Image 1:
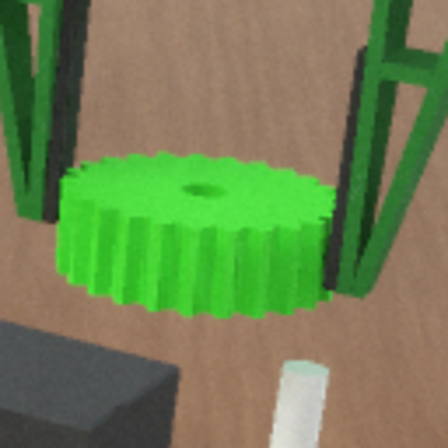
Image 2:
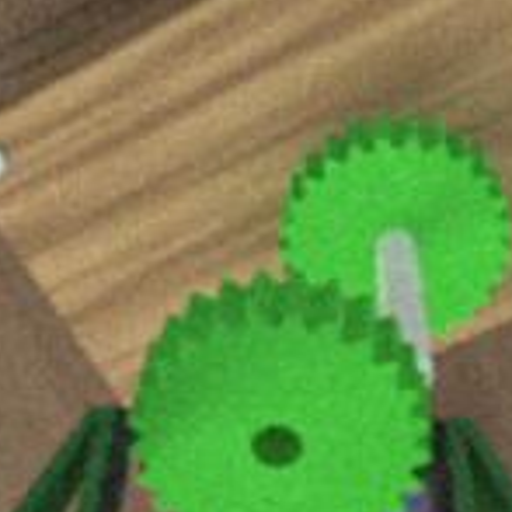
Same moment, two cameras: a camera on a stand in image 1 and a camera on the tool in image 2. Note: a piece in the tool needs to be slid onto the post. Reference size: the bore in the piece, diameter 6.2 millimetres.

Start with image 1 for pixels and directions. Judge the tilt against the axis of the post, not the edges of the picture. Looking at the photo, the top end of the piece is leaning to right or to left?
left

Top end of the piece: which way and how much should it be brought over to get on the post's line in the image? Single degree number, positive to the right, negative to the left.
2°

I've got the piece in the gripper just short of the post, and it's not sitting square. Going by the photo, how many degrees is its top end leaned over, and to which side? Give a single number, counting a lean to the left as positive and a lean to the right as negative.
2°

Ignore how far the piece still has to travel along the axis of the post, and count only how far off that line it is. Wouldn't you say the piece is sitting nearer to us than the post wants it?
No

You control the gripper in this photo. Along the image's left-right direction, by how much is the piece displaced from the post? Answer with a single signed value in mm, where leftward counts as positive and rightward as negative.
+15.4 mm

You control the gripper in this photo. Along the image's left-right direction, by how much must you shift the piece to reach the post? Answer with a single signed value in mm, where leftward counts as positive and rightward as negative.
-15.4 mm

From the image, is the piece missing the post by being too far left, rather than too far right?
Yes
